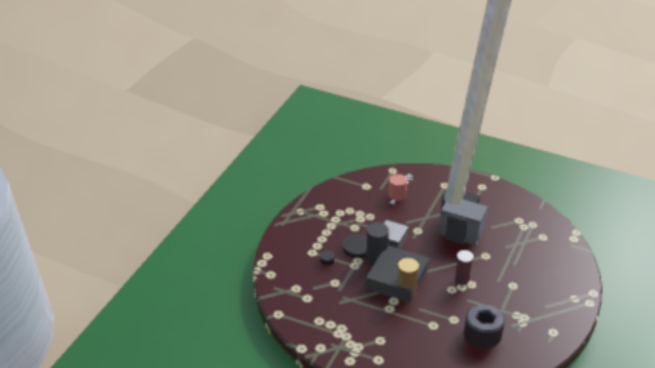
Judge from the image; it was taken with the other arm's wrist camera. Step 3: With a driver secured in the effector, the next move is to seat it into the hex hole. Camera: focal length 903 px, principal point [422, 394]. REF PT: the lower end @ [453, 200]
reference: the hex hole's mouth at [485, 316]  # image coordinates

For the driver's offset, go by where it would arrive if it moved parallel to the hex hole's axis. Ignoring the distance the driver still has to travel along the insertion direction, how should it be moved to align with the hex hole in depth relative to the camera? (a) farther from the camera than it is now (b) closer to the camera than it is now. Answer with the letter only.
a
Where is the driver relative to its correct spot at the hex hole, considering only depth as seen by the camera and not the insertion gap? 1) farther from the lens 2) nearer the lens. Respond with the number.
2
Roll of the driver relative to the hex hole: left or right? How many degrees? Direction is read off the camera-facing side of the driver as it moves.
Hard to tell from this view: somewhere between 23 degrees left and 8 degrees right. A closer look or another angle would help.
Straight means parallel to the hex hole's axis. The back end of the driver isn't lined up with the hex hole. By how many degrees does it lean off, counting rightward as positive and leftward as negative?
+5°
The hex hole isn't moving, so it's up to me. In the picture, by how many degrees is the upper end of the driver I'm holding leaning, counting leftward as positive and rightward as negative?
-5°
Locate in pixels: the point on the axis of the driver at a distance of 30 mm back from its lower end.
[492, 32]
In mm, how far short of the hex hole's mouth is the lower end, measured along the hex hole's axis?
28.7 mm
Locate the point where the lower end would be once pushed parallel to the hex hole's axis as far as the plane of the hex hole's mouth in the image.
[439, 320]
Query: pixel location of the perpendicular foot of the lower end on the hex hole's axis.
[506, 196]
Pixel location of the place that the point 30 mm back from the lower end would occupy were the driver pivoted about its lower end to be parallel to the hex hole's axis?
[473, 29]
